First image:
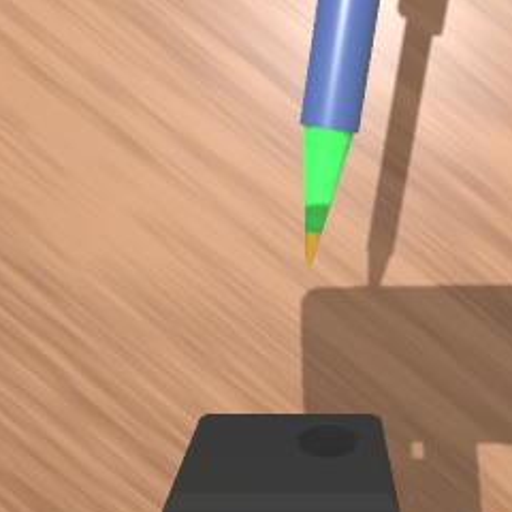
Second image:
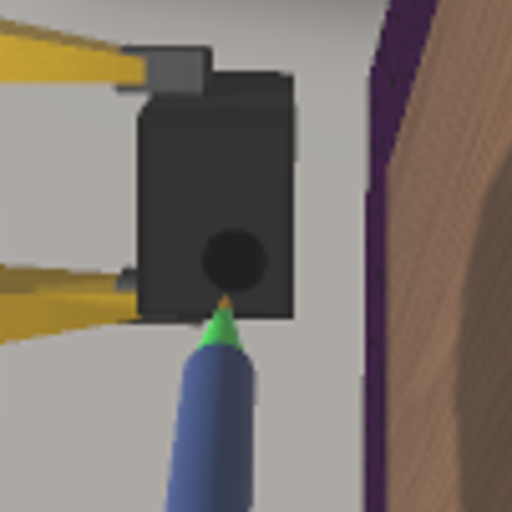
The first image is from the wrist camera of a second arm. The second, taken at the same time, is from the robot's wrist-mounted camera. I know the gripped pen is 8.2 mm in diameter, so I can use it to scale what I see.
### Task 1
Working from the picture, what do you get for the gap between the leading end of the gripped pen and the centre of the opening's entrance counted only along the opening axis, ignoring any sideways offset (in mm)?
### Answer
27.5
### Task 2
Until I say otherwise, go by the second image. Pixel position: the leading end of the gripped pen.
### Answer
(224, 299)
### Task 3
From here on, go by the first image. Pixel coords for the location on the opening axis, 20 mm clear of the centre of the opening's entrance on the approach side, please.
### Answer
(327, 313)
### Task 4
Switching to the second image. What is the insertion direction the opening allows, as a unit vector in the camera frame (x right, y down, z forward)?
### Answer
[0.01, -0.09, 1.00]
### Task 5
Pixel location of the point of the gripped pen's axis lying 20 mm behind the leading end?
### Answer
(218, 379)
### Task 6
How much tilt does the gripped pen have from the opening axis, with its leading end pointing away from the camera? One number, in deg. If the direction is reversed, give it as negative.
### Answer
-8
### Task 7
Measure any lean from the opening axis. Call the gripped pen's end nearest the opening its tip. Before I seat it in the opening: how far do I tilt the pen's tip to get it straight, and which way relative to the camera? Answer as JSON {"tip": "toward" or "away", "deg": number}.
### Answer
{"tip": "away", "deg": 8}
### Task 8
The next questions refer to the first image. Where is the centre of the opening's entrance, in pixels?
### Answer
(327, 438)
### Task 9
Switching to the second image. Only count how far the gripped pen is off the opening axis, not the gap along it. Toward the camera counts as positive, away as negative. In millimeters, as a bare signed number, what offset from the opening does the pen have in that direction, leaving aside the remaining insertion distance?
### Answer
2.7
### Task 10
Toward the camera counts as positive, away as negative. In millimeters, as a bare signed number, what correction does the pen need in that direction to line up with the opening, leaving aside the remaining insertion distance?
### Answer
-2.7
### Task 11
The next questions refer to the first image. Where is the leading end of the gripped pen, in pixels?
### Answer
(308, 264)
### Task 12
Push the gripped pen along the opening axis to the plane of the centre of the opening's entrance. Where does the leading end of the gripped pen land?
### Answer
(309, 439)
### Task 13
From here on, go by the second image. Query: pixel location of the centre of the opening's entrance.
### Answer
(234, 261)
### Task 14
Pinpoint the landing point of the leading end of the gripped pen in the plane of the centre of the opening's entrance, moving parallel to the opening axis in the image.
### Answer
(232, 242)
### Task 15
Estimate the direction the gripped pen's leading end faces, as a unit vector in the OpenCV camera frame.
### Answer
[0.00, -0.23, 0.97]
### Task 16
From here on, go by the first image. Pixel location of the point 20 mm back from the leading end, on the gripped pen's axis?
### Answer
(329, 123)
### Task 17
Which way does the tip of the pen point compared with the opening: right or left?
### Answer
Left
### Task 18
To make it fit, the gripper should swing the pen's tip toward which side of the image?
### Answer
Right
